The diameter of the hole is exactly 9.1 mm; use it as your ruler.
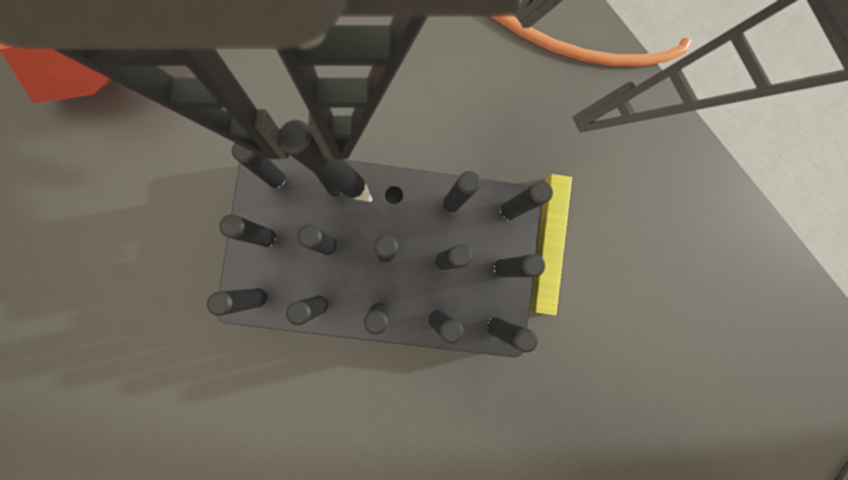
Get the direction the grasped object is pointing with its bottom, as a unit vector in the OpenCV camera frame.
[0.15, 0.13, 0.98]
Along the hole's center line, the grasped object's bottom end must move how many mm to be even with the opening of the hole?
Can't tell exactly from nearly end-on: roughly 36 to 61 mm. A look from the side would settle it.
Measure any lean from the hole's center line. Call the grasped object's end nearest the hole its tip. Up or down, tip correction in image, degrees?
Up 3°
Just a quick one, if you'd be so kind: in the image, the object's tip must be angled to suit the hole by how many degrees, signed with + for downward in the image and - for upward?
-3°
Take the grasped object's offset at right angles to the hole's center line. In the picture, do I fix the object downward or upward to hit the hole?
Fix it upward in the picture.
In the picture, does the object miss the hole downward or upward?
It misses downward in the picture.
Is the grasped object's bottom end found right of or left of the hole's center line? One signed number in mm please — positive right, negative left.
-10
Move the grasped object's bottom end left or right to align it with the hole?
Right
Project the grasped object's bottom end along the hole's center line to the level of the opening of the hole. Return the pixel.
(373, 213)
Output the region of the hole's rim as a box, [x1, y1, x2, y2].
[384, 185, 403, 204]
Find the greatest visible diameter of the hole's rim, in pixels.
19
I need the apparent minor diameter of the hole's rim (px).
18
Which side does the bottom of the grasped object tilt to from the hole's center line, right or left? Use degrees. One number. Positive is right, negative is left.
+12
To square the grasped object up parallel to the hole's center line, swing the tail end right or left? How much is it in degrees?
12° right
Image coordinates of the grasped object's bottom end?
(369, 199)
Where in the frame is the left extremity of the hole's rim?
(384, 194)
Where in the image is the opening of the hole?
(394, 195)
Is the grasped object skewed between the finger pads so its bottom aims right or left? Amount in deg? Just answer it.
8° right
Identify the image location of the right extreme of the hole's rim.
(403, 195)
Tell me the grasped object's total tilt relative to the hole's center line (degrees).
13
